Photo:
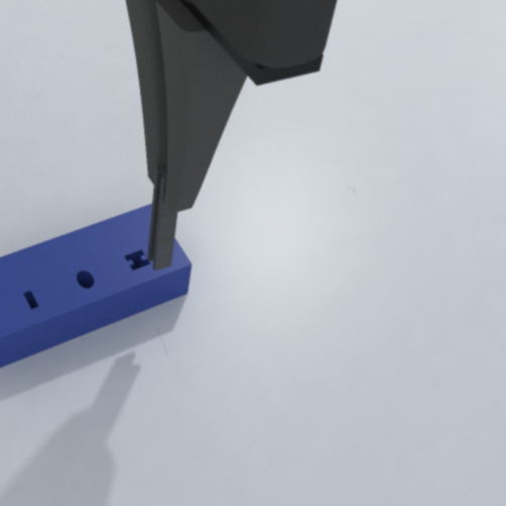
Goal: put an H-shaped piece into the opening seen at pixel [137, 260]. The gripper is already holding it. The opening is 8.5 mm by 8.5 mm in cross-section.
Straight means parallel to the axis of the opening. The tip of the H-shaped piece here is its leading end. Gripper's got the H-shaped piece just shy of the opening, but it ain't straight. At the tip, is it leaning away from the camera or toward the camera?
Toward
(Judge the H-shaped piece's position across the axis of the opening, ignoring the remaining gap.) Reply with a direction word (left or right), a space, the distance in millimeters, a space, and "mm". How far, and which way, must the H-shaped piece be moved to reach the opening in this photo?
left 9.1 mm
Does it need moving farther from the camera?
Yes.
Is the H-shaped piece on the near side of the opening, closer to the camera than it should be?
Yes
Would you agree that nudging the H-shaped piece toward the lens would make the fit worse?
Yes
